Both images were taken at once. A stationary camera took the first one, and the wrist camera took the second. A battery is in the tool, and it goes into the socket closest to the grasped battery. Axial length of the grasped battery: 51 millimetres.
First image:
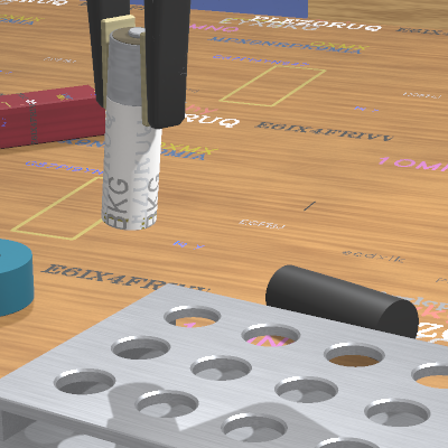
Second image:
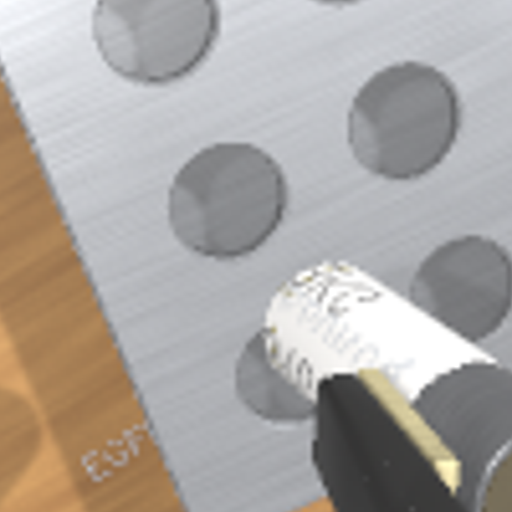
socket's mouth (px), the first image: (140, 347)
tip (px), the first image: (128, 219)
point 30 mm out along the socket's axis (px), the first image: (137, 242)
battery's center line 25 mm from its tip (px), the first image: (133, 129)
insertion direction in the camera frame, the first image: [0.03, 0.93, 0.36]
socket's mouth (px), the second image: (229, 203)
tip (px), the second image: (323, 325)
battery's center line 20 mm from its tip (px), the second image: (401, 385)
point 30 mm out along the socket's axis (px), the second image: (288, 271)
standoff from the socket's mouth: 38 mm
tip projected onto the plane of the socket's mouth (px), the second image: (244, 232)
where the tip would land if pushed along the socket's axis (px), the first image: (132, 353)
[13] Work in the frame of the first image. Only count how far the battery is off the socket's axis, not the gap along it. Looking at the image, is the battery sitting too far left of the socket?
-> Yes
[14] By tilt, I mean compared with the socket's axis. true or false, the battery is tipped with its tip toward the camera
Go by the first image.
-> false
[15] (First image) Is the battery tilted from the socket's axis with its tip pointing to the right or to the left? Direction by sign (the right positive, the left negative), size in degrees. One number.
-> -4
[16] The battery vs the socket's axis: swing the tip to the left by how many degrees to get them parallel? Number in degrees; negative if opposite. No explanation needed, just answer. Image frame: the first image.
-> -4
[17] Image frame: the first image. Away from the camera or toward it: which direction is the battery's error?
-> Toward the camera.
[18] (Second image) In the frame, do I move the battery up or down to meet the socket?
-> up
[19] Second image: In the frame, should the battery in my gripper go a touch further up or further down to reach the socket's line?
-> up
